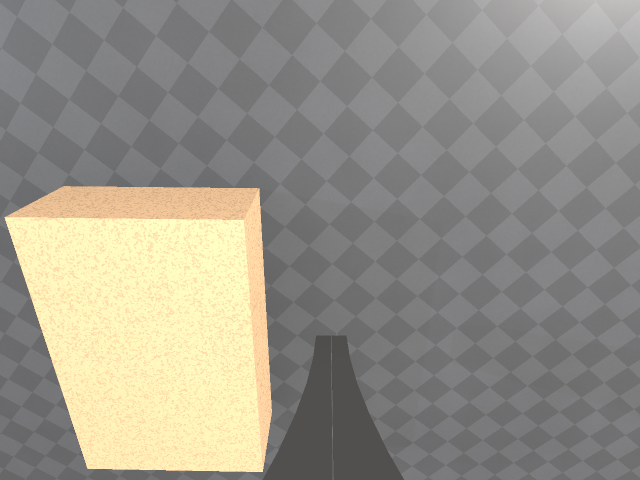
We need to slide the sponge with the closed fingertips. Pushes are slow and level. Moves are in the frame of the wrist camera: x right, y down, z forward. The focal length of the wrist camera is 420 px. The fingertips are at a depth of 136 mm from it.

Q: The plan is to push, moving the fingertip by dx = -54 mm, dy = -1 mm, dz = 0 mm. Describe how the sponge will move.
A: It slides along with almost no turn.

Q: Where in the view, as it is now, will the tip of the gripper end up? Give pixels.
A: [166, 351]

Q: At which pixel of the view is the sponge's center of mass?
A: [168, 336]

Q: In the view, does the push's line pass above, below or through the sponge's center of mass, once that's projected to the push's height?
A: Through it

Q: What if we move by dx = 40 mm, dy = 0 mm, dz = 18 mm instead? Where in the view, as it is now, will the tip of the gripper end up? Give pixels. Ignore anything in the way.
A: [437, 341]

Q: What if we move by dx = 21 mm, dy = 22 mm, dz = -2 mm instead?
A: [397, 424]

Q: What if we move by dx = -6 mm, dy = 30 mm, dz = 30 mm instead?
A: [314, 410]

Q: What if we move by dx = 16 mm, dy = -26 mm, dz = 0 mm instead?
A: [379, 276]

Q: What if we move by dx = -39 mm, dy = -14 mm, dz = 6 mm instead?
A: [215, 308]
